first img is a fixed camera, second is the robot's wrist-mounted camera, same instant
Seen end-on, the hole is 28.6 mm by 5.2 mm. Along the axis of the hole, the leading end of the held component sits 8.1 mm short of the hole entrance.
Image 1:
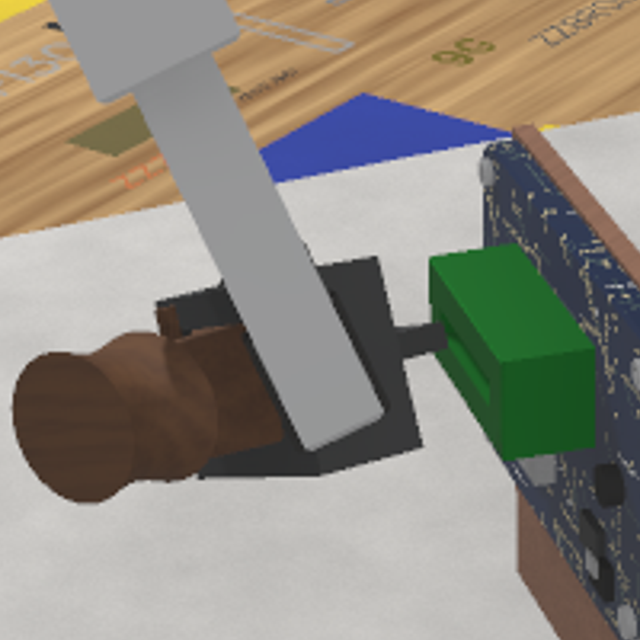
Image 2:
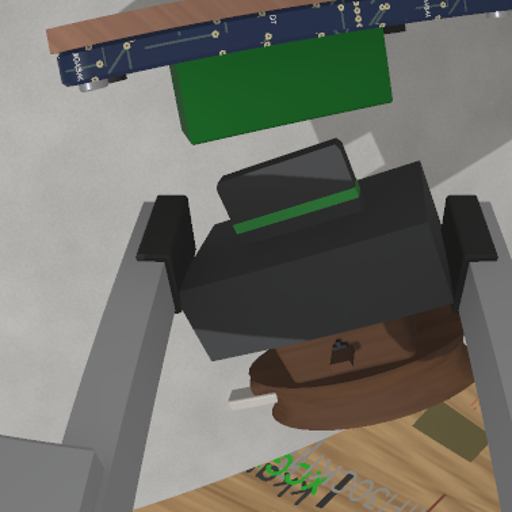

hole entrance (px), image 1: x=464, y=356
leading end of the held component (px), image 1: x=411, y=338
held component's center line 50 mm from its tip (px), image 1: x=150, y=406
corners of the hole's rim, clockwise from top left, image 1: x=439, y=307, x=489, y=380, x=489, y=407, x=440, y=333
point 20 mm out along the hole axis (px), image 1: x=352, y=374
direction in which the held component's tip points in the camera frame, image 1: [0.91, -0.23, 0.33]
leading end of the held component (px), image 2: x=275, y=160
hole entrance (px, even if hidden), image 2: x=284, y=117
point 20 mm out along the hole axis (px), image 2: x=299, y=205
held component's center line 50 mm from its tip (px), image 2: x=355, y=345
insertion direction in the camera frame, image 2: [-0.15, -0.95, -0.27]
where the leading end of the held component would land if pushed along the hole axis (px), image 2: x=269, y=122
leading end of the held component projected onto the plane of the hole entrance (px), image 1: x=457, y=331
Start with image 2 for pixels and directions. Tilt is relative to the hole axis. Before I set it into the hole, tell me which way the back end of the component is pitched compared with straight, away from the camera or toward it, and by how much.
Away from the camera by 2°
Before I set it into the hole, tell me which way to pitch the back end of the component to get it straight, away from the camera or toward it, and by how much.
Toward the camera by 2°
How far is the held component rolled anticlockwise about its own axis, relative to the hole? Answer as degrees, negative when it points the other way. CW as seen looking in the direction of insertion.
27
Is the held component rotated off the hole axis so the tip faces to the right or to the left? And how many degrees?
left, 13°
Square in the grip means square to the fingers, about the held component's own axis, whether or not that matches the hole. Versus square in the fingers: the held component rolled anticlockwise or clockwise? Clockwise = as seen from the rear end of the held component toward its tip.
anticlockwise
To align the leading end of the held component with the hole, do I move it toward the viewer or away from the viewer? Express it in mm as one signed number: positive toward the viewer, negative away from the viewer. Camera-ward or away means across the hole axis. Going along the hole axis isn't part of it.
-3.8
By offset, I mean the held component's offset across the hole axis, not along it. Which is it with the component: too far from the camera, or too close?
Too close to the camera, 3.8 mm.
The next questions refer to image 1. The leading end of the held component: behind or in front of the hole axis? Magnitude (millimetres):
behind, 2.1 mm
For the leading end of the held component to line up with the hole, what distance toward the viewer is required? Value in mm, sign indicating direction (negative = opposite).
2.1
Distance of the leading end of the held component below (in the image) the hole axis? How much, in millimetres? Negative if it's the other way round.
-4.6
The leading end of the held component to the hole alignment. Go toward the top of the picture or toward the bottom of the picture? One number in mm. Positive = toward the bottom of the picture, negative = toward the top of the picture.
4.6
